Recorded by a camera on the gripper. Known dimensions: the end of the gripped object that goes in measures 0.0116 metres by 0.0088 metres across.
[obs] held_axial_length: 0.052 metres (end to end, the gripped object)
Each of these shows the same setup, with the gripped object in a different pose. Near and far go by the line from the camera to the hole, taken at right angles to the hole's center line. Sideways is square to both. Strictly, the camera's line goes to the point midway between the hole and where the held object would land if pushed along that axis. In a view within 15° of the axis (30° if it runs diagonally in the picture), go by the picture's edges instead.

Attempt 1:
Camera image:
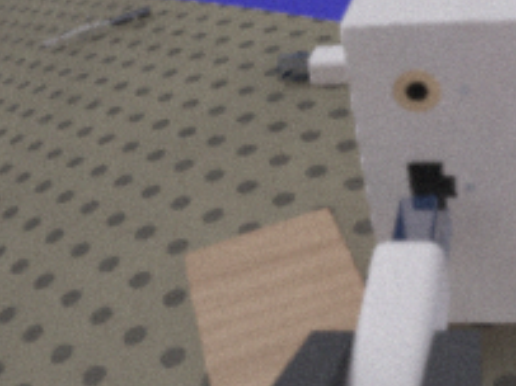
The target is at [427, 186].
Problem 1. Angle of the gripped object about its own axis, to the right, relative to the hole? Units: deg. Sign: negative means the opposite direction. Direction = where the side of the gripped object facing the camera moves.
0

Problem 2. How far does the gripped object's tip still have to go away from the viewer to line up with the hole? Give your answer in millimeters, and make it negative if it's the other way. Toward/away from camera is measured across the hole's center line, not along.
0.0

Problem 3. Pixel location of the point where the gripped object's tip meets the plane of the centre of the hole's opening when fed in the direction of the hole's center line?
[427, 186]

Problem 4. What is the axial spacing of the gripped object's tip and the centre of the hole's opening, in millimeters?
10.6

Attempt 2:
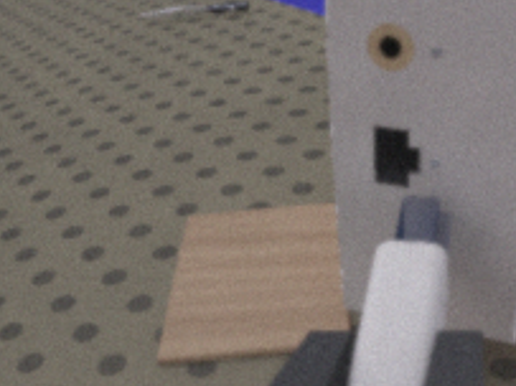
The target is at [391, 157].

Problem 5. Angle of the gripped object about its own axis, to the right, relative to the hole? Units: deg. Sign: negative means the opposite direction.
2

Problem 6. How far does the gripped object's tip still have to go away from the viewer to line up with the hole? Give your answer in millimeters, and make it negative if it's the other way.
-4.9

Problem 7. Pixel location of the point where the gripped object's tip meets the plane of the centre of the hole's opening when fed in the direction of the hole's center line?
[427, 210]

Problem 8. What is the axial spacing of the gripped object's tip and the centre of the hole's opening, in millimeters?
3.7

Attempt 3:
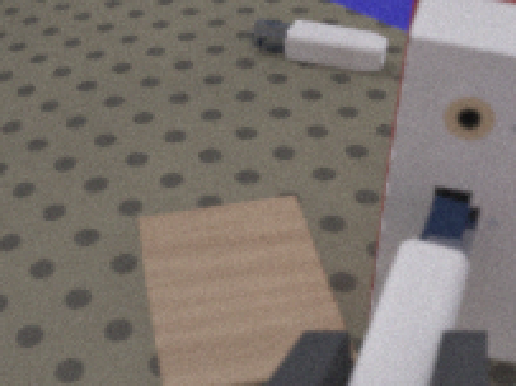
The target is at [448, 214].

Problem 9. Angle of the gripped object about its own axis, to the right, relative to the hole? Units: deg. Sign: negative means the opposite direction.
1

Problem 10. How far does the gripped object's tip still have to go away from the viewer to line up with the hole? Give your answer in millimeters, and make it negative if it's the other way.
0.3

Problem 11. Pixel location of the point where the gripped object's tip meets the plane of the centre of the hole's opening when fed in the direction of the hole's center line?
[449, 213]

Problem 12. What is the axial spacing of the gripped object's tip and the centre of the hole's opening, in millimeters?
3.0

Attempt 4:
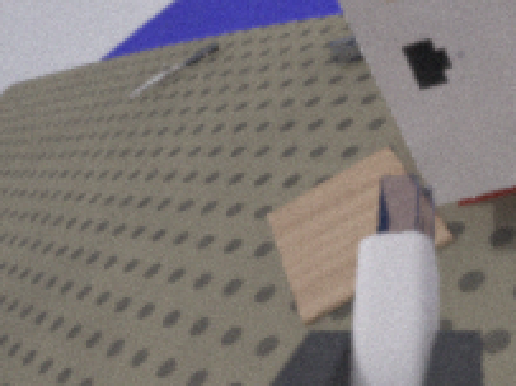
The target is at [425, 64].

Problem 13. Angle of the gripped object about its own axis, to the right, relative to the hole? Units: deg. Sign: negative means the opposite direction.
17

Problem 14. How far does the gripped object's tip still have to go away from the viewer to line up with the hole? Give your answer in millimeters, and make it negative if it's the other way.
-2.6

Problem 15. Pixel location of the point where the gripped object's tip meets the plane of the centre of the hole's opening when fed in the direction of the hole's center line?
[429, 75]

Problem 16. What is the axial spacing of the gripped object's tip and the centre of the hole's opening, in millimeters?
46.2

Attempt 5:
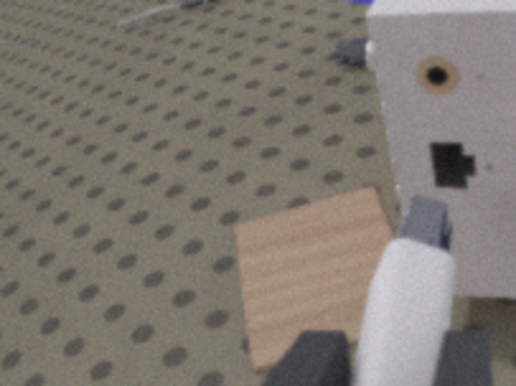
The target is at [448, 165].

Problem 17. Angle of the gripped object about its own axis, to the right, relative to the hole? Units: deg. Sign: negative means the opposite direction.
27

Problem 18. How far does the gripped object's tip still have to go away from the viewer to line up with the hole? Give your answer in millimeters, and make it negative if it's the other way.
2.9

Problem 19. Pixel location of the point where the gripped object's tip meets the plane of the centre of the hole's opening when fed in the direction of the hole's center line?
[443, 152]

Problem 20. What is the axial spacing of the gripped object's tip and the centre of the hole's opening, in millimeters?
22.6

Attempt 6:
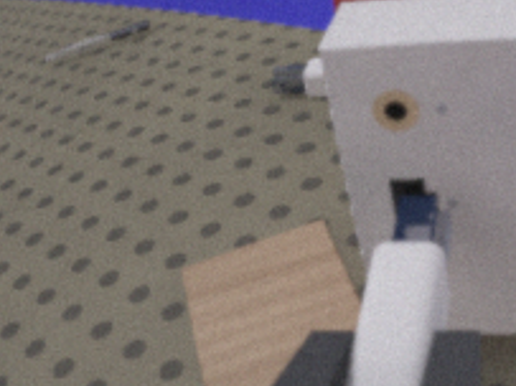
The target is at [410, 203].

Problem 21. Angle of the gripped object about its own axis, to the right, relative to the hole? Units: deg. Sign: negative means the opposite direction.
1

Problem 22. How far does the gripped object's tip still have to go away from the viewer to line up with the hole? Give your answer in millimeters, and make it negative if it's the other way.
4.8

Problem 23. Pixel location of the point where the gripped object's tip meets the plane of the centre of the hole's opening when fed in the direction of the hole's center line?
[427, 186]

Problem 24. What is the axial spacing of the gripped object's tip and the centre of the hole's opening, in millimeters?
10.6

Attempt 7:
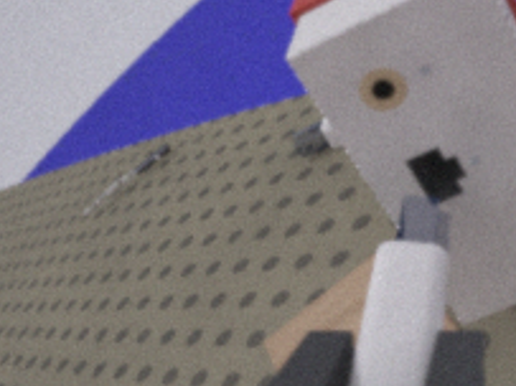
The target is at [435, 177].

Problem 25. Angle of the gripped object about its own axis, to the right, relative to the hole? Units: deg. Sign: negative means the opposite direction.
29

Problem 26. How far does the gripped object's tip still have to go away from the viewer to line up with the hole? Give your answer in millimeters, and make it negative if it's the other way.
-2.5

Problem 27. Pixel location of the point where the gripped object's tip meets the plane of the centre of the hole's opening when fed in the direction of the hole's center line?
[420, 188]

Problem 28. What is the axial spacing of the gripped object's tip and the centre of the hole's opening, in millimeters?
10.8

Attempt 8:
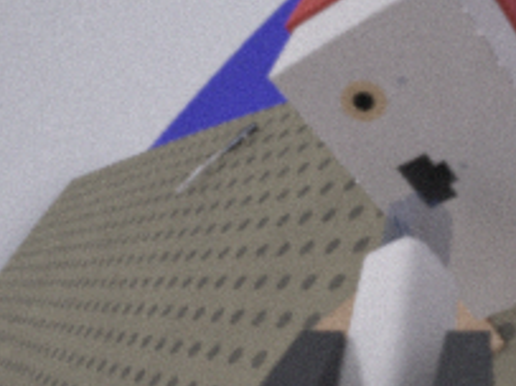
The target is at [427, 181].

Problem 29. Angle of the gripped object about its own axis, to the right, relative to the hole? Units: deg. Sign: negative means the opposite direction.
0

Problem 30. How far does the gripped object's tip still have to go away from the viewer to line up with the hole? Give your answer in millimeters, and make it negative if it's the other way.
0.2

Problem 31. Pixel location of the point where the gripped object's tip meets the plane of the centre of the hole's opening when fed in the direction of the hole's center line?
[427, 180]

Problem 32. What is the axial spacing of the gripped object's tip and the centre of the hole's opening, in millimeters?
12.0
